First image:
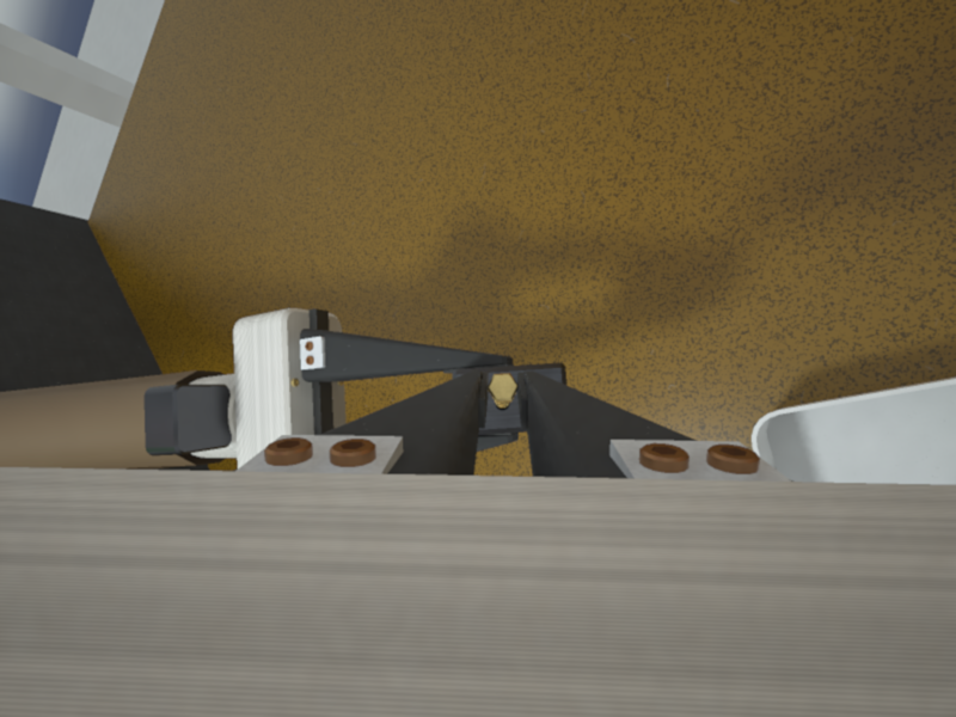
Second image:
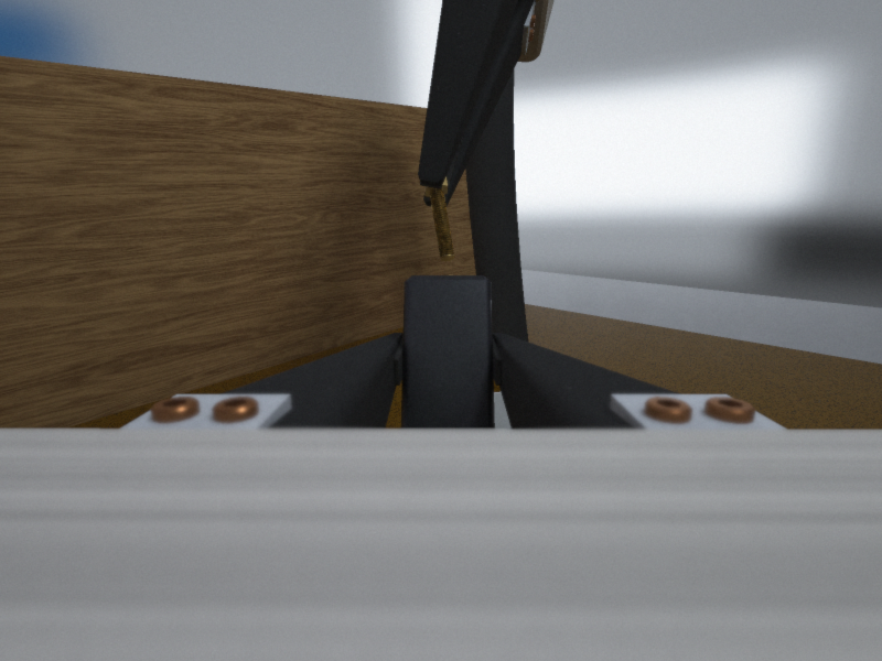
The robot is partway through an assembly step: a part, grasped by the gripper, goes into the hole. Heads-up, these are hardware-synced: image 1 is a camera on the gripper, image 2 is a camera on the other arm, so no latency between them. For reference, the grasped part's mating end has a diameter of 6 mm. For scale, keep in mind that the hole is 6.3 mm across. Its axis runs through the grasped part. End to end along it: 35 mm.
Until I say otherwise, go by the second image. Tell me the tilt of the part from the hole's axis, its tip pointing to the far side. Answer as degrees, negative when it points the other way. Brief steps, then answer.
Tip at (447, 258)
30 mm back along its center line: (436, 191)
If it were straight, that would be at (447, 190)
The difference has a component of 0.6 px to the far side
At about 1.33 px/mm, that's 0.6 / 1.33 = 0.5 mm
Its back end leans asin(0.5 / 30) = 1° that way, so its tip points to the near side
Answer: -1
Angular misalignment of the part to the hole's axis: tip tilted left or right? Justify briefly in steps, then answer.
Tip at (447, 258)
30 mm back along its center line: (436, 191)
If it were straight, that would be at (447, 190)
The difference has a component of 11.0 px left
At about 2.45 px/mm, that's 11.0 / 2.45 = 4.5 mm
Its back end leans asin(4.5 / 30) = 9° that way, so its tip points right
Answer: right
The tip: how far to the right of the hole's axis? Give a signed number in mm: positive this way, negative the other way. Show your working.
Tip at (447, 258), hole at (451, 293)
Gap along the axis ≈ 14.6 mm
Pushed straight in, it lands at (447, 293)
Its miss has a component of 3.7 px left
Scale that way ≈ 2.61 px/mm
Offset = 3.7 / 2.61 = 1.4 mm
Answer: -1.4
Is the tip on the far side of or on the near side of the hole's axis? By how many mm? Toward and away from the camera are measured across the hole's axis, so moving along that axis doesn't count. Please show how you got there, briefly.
Tip at (447, 258), hole at (451, 293)
Gap along the axis ≈ 14.6 mm
Pushed straight in, it lands at (447, 293)
Its miss has a component of 0.1 px to the far side
Scale that way ≈ 0.85 px/mm
Offset = 0.1 / 0.85 = 0.1 mm
Answer: 0.1 mm to the far side
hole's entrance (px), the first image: (502, 403)
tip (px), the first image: (502, 400)
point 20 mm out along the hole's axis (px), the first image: (502, 404)
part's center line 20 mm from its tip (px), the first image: (502, 393)
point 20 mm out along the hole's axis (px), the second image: (451, 245)
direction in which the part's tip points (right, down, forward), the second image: [0.15, 0.95, -0.26]
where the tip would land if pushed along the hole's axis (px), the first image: (502, 400)
